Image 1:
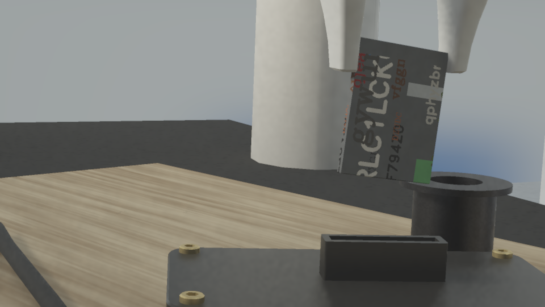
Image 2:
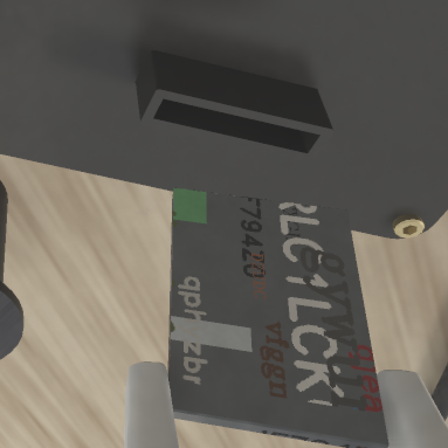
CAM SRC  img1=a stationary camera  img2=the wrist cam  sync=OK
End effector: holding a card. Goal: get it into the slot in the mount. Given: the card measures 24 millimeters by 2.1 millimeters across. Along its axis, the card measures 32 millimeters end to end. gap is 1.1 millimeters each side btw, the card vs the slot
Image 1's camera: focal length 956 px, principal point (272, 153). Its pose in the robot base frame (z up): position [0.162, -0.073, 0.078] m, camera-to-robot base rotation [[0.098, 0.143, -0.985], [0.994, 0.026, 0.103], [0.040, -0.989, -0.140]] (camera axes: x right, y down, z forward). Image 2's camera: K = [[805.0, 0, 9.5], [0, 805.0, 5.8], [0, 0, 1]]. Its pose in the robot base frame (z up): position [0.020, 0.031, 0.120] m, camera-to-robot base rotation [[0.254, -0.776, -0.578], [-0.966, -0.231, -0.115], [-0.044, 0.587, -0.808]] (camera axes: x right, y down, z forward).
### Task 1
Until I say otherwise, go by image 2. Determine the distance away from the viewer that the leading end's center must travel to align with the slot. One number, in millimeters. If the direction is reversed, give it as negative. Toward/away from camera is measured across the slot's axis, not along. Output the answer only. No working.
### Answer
-0.9

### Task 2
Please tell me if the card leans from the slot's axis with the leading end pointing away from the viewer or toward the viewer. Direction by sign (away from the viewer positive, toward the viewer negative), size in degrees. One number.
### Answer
-1

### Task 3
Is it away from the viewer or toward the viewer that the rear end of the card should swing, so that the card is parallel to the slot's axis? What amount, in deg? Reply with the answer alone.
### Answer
Toward, 1°

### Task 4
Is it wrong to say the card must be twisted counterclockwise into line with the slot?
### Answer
Yes

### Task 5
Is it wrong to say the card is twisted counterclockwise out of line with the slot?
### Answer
No
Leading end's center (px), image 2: (258, 202)
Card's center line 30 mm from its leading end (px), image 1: (402, 53)
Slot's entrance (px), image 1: (383, 238)
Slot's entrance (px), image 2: (237, 126)
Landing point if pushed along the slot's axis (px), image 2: (239, 130)

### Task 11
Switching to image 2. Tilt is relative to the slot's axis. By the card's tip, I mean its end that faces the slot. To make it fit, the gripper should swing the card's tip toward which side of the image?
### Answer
Left
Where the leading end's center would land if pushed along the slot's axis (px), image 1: (380, 237)
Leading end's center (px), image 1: (384, 178)
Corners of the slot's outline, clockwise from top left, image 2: (163, 98), (320, 135), (307, 153), (153, 118)
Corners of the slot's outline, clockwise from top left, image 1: (328, 235), (434, 237), (439, 241), (331, 239)
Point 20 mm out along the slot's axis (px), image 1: (388, 156)

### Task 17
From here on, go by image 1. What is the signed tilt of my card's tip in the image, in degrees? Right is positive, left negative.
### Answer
-5°
